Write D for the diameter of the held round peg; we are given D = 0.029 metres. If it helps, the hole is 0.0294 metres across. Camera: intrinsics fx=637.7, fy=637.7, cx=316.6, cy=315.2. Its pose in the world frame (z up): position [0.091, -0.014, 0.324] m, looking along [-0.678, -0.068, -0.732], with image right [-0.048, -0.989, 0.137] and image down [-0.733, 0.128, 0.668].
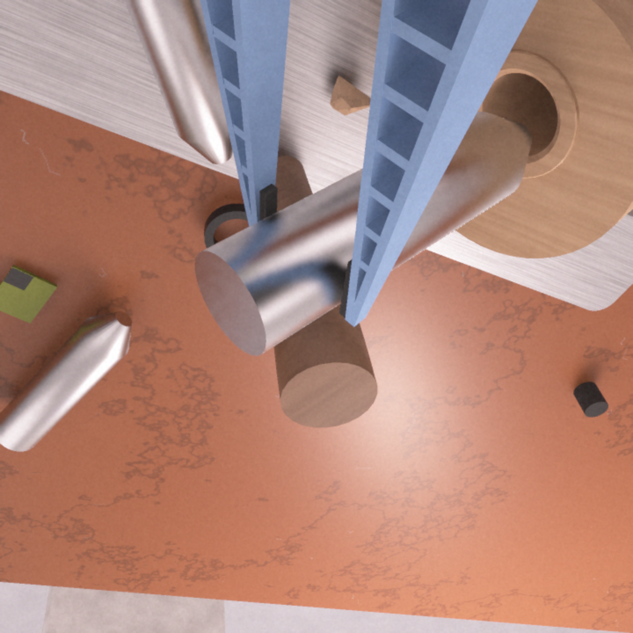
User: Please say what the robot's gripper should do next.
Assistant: Swing the held round peg's rear end 2° toward the bottom of the picture and 2° to the near side, pivoting on its tip. Shift the held round peg 6.2 mm toward the top of the picture and 5.3 mm to the far side. Then guide it straight in.
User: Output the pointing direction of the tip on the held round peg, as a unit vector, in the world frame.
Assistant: [0.00, -0.83, -0.56]
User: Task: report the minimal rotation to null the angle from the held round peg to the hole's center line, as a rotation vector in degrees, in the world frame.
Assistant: [3, 0, 0]
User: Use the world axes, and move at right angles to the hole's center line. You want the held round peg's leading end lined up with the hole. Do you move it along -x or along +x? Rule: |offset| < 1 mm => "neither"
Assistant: neither
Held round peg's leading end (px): (518, 138)
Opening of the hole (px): (515, 118)
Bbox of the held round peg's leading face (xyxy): [504, 122, 531, 153]
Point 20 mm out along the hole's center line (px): (481, 139)
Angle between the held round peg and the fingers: 87°
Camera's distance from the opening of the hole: 24.1 cm
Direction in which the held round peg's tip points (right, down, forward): [0.75, -0.48, 0.47]
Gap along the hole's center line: 11.0 mm
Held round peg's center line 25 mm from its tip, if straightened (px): (473, 167)
